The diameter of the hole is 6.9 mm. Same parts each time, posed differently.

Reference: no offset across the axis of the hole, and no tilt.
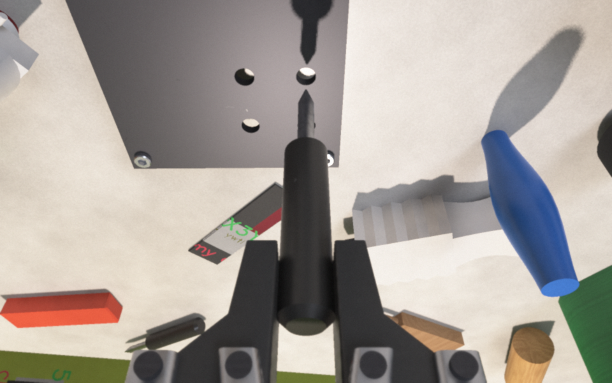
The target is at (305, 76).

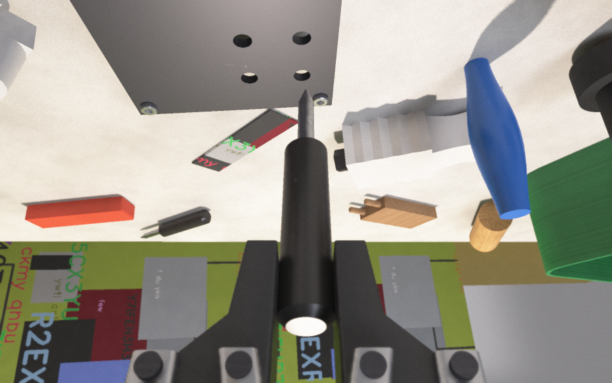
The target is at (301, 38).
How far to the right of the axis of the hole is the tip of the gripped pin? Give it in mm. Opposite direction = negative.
0.2
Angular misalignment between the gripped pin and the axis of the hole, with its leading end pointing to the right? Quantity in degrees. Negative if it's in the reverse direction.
2
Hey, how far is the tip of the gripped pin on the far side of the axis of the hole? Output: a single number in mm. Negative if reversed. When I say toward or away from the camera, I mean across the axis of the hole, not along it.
-2.8
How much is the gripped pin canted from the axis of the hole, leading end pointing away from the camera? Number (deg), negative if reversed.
20
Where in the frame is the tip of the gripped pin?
(305, 90)
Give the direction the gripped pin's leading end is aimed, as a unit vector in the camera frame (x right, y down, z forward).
[0.00, -0.73, 0.68]

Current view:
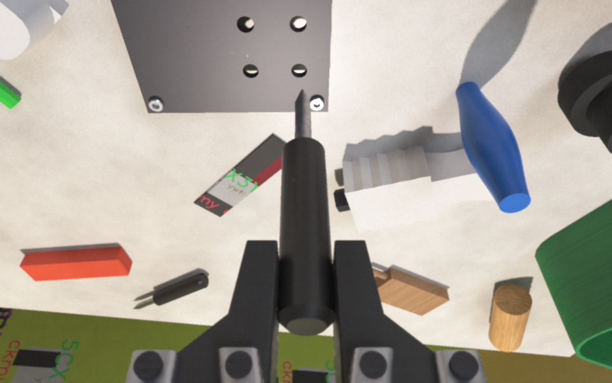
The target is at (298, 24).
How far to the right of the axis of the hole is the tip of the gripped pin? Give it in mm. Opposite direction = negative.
2.0
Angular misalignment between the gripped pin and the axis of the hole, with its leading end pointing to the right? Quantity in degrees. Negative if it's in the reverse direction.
-1
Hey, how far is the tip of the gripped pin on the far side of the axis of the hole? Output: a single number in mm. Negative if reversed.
0.2
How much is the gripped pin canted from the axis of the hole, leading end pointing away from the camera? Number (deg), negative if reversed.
0
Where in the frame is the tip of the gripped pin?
(302, 90)
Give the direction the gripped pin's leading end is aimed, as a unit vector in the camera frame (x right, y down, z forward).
[-0.02, -0.73, 0.68]

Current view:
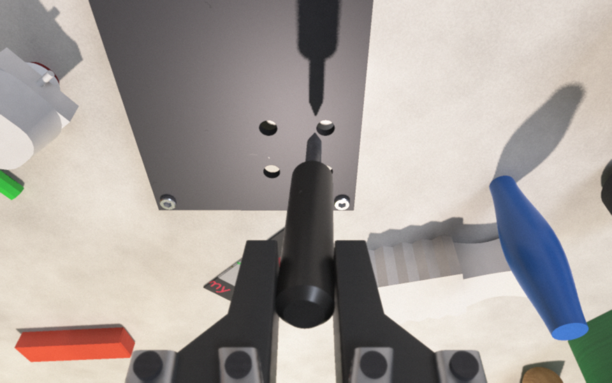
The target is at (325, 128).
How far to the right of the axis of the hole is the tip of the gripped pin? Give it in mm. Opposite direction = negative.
-3.9
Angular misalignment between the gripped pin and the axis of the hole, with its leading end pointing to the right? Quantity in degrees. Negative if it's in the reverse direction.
1
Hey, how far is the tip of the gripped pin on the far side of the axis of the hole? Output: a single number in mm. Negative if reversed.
-2.0
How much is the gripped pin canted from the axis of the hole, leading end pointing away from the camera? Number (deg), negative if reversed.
10
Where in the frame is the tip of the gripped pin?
(314, 133)
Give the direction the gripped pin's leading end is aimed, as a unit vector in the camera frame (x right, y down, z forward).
[0.04, -0.54, 0.84]

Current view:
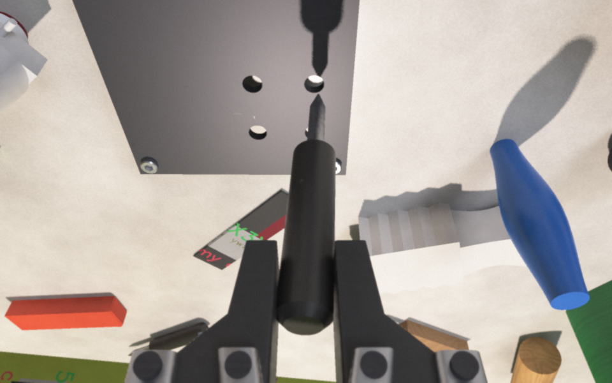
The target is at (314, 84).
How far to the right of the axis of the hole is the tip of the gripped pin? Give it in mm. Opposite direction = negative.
1.4
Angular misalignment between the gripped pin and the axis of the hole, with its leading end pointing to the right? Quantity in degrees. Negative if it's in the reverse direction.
2
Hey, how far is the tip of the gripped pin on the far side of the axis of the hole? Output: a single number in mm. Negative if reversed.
0.5
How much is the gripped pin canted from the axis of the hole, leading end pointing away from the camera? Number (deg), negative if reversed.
1
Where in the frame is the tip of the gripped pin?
(318, 94)
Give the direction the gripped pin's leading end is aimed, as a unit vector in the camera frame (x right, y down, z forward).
[0.06, -0.71, 0.70]

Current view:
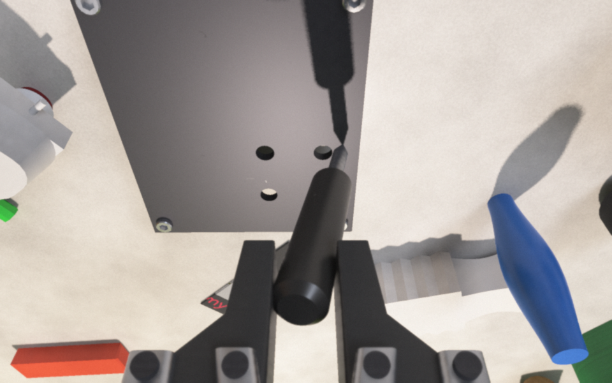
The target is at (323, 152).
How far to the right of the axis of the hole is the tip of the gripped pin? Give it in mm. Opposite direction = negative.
7.3
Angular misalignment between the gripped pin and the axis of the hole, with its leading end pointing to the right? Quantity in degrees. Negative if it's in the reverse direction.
9
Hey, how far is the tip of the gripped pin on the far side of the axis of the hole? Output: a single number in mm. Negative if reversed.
-3.0
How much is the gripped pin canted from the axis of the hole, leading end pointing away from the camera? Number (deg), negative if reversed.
15
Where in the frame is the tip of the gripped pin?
(342, 145)
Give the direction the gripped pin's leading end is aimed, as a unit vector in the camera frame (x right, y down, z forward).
[0.18, -0.48, 0.86]
